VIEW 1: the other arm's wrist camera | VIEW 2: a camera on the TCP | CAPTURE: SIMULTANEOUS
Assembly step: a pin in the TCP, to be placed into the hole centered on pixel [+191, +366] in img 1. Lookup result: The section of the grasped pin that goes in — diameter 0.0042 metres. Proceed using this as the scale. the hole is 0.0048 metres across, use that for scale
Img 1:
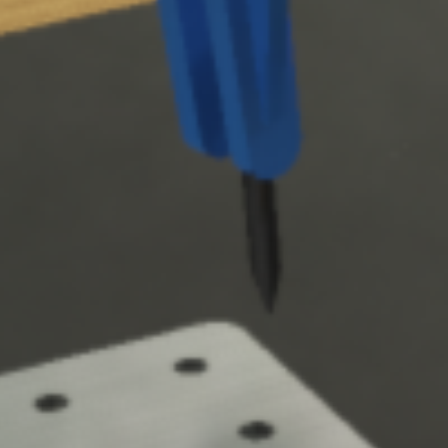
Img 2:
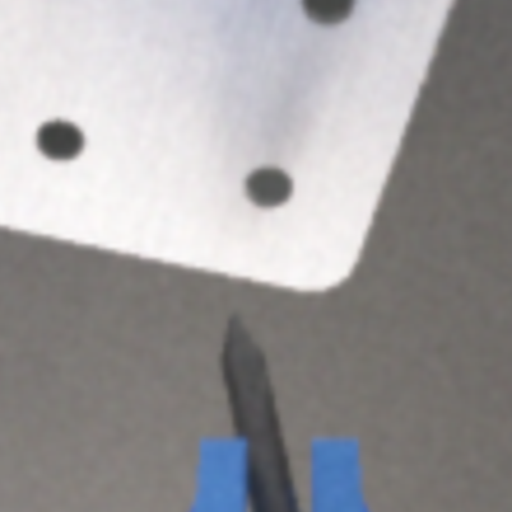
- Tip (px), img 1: (269, 313)
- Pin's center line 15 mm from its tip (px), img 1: (260, 205)
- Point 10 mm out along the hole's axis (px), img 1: (186, 299)
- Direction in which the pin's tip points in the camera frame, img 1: [0.07, 0.91, 0.41]
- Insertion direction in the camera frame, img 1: [0.02, 0.84, 0.54]
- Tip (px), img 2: (233, 315)
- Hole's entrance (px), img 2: (268, 187)
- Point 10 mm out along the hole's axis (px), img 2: (269, 249)
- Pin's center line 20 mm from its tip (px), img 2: (265, 464)
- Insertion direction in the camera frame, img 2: [-0.02, -0.65, 0.76]
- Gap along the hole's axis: 5.0 mm
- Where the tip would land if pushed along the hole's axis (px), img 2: (233, 284)
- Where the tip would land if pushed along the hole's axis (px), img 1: (271, 346)
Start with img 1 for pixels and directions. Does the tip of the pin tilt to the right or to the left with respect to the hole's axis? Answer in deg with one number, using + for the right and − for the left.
2.2
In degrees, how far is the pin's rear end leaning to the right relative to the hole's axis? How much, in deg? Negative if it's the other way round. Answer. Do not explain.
-2.2
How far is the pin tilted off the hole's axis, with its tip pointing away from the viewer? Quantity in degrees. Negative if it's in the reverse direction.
-8.8
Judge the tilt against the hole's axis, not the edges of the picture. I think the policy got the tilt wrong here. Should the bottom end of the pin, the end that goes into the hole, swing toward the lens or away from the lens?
away
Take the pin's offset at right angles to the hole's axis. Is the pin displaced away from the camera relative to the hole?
Yes
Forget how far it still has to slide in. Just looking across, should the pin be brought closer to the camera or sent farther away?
closer
